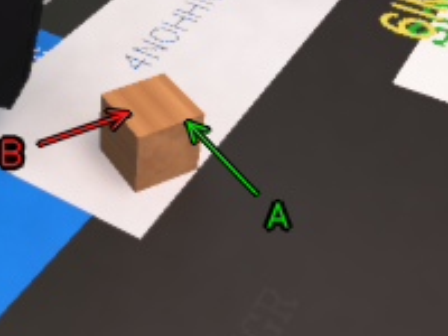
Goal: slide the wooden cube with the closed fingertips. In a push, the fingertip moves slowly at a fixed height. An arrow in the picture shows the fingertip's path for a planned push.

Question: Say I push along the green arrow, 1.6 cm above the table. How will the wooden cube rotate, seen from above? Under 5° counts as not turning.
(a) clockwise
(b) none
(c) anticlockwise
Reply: c
